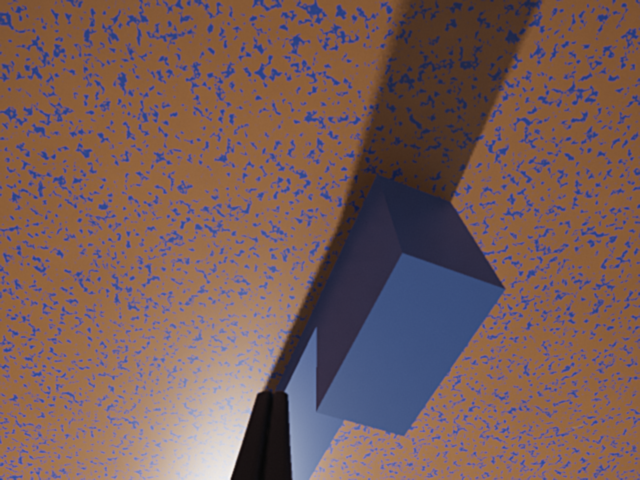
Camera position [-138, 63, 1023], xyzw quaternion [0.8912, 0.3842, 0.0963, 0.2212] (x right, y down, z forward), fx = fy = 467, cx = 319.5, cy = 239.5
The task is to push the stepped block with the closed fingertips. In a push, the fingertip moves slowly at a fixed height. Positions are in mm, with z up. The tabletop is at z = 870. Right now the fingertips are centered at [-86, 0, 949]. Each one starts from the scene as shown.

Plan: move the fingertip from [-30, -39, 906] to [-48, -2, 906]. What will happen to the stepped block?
It slides along with almost no turn.

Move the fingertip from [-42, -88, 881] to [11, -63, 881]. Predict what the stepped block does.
It slides, and turns counterclockwise by about 25° (seen from above).

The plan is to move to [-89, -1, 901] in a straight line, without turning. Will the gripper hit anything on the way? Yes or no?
No

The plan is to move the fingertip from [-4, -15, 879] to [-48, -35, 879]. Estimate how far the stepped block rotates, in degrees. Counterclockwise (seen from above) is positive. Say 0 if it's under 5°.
-27

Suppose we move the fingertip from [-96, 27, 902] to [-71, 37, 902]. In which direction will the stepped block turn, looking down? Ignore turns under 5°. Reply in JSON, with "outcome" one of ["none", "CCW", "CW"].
{"outcome": "CW"}

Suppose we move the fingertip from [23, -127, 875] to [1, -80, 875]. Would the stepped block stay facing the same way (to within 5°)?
Yes.
